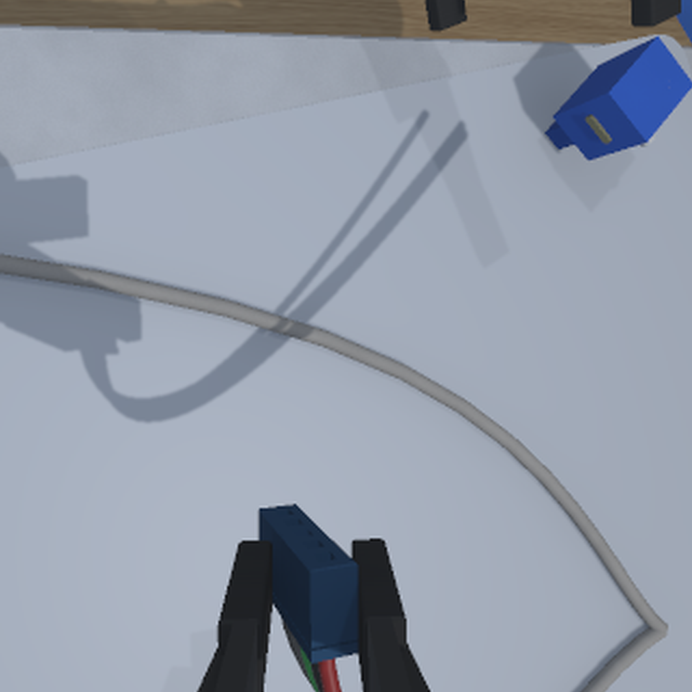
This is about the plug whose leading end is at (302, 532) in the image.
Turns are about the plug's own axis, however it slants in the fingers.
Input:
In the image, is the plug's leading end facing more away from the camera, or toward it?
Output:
toward
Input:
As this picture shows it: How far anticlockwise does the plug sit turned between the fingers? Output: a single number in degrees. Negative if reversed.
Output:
19
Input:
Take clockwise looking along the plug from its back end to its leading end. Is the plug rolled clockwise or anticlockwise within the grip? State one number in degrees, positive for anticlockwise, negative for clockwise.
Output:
-19
